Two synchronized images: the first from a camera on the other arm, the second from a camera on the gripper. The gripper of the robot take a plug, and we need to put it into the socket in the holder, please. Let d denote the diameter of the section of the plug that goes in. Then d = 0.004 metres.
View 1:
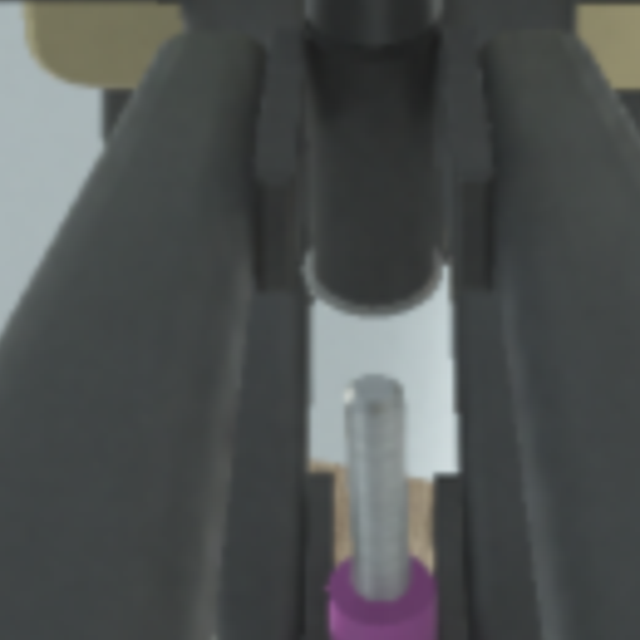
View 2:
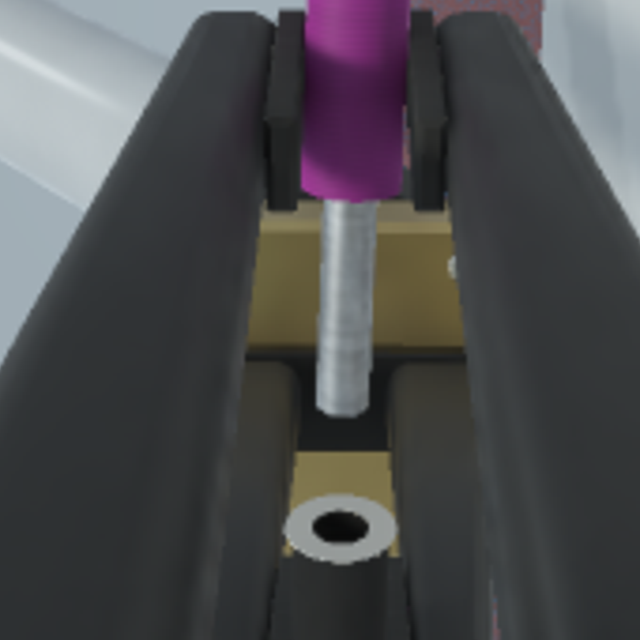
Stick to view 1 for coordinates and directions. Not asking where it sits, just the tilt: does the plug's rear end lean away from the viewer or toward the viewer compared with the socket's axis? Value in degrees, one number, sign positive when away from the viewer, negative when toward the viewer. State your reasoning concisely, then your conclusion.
Leading end at (373, 387)
20 mm back along its center line: (382, 606)
If it were straight, that would be at (374, 587)
The difference has a component of 19.7 px toward the viewer
At about 11.38 px/mm, that's 19.7 / 11.38 = 1.7 mm
Its rear end leans asin(1.7 / 20) = 5° that way, so its leading end points away from the viewer
Answer: -5
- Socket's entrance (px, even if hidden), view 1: (373, 268)
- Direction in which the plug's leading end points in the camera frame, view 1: [-0.05, -0.85, -0.53]
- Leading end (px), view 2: (341, 410)
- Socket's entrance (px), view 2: (340, 527)
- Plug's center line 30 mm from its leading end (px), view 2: (357, 26)
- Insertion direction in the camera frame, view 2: [-0.01, 0.95, 0.32]
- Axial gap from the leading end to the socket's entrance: 10.5 mm
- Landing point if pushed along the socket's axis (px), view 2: (340, 527)
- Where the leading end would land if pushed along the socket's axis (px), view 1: (373, 269)

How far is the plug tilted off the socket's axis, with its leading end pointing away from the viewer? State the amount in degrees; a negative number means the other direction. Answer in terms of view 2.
-5

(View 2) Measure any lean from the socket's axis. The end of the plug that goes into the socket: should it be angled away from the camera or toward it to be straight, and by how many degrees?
Away from the camera, 5°
